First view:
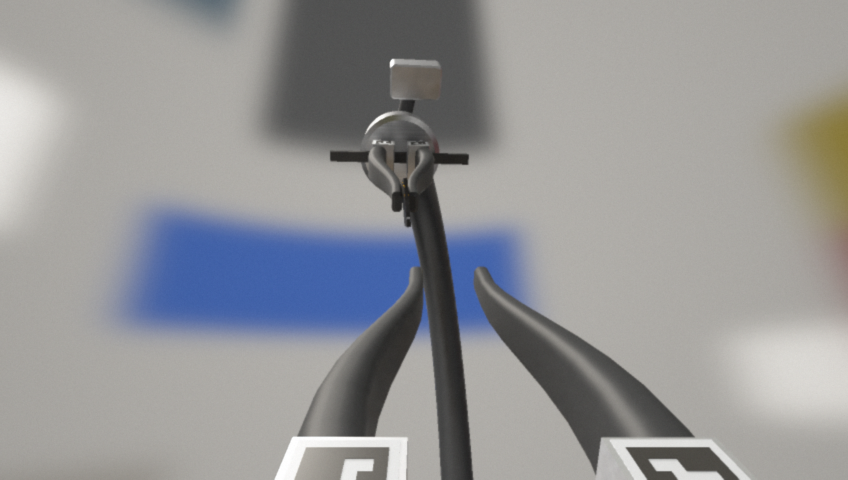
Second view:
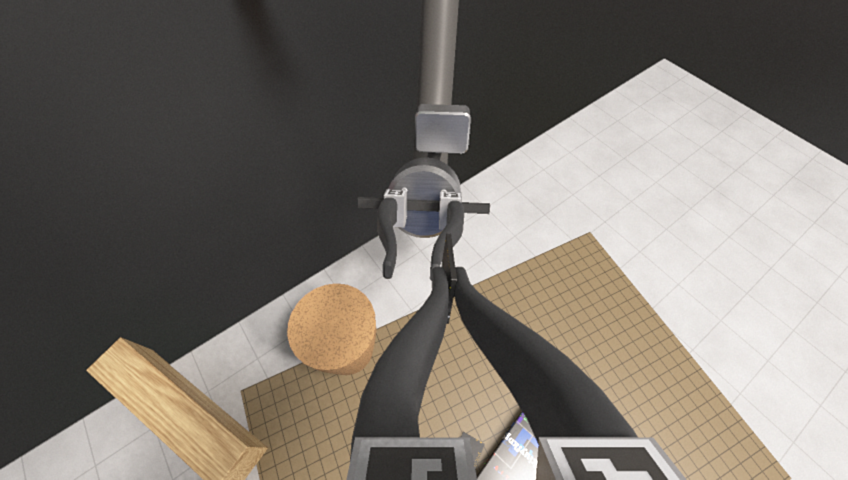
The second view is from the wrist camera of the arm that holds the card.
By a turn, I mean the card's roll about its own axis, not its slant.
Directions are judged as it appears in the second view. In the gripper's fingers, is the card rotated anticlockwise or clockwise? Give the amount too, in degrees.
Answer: clockwise, 5°

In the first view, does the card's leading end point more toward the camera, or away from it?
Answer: toward
